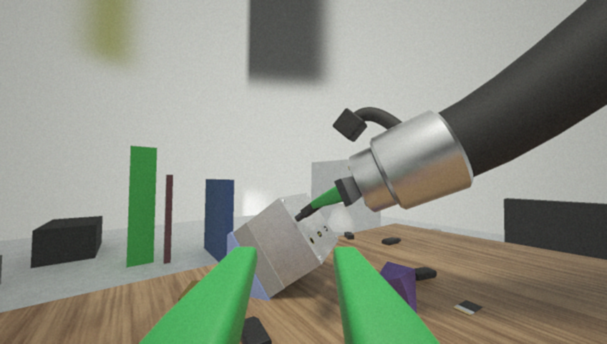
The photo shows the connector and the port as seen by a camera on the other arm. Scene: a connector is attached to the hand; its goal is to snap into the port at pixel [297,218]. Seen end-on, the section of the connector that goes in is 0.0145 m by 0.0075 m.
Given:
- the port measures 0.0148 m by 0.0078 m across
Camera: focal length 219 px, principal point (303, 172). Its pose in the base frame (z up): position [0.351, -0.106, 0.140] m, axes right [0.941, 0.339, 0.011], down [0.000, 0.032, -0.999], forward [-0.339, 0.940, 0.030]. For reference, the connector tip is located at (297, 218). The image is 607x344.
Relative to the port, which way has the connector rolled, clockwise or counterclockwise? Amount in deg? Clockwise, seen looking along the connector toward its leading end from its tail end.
Can't tell exactly from this view: somewhere between 16° clockwise and 20° counterclockwise. I'd look again from closer, or from another side.
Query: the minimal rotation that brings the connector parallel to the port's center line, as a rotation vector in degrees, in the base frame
[0, 0, 0]
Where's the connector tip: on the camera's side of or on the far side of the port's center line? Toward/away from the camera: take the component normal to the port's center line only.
camera's side
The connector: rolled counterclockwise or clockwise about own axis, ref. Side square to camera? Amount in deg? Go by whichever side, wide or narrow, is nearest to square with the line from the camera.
Unclear from this view: somewhere between 25° clockwise and 12° counterclockwise. I'd look again from closer, or from another side.
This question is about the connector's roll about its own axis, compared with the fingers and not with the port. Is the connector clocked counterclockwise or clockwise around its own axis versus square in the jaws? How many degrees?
Hard to tell from this view: somewhere between 11° clockwise and 25° counterclockwise. A closer look or another angle would help.
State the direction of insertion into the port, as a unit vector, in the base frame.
[-0.80, 0.00, -0.60]
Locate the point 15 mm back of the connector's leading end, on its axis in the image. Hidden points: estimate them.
(308, 211)
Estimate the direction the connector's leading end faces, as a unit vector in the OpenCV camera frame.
[-0.76, 0.60, 0.26]
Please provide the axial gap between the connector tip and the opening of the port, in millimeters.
5.0 mm
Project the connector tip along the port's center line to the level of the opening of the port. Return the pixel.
(294, 220)
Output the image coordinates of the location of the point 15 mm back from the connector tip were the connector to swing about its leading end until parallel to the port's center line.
(308, 211)
